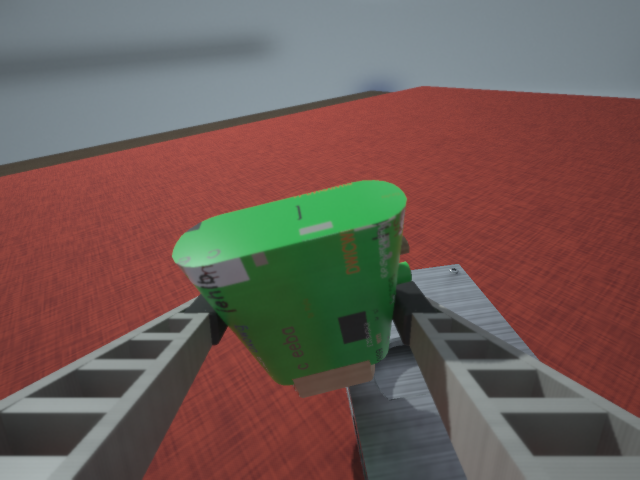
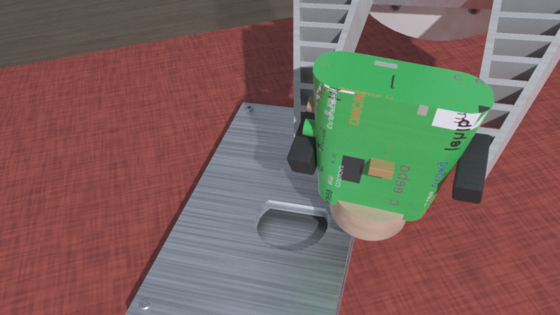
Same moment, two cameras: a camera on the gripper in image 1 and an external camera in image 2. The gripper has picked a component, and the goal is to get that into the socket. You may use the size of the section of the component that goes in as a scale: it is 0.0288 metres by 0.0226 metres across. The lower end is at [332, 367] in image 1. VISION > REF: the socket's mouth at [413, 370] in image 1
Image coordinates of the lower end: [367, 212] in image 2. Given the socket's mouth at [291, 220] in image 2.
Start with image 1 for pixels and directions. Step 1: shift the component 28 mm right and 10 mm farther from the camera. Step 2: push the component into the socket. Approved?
No. Tilt the component's rear end 7° right and 2° farther from the camera, pivoting on its lower end. Then make that move, and slide it straight in.
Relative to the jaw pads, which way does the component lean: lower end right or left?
Right
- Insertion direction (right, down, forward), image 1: [0.07, 0.83, 0.55]
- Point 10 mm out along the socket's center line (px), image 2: [290, 203]
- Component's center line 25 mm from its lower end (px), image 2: [379, 164]
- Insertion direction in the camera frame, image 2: [0.06, 0.75, 0.65]
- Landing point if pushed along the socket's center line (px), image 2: [366, 230]
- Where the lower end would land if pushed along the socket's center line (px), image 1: [334, 385]
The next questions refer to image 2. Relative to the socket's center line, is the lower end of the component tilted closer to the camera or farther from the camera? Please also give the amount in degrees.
1° farther
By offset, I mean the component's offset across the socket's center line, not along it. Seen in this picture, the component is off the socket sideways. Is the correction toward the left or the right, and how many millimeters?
Toward the left, 29 mm
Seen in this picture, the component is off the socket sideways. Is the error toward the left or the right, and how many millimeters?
Toward the right, 29 mm
